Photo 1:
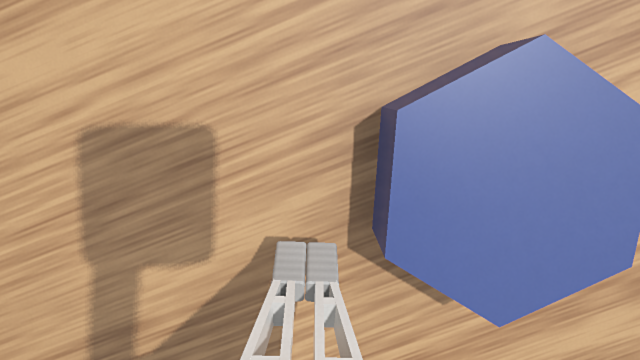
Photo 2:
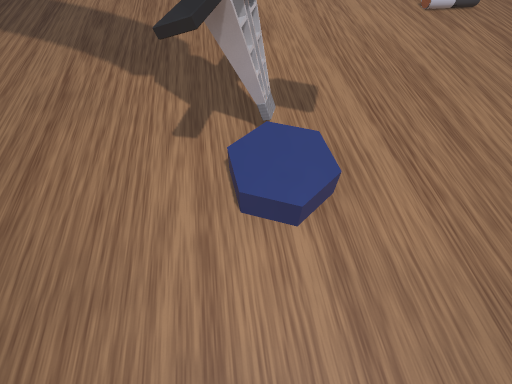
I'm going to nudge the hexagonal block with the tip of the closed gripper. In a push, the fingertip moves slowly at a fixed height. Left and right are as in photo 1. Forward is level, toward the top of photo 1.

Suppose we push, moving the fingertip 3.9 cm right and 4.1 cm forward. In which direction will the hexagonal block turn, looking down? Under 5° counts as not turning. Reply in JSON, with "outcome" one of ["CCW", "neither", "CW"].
{"outcome": "CW"}

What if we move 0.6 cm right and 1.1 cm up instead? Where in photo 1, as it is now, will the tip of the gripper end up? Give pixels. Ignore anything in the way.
(326, 267)

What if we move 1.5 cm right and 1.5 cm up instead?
(364, 274)

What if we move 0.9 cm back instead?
(306, 278)

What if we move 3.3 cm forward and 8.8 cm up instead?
(280, 308)

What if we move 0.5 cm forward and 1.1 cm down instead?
(306, 221)
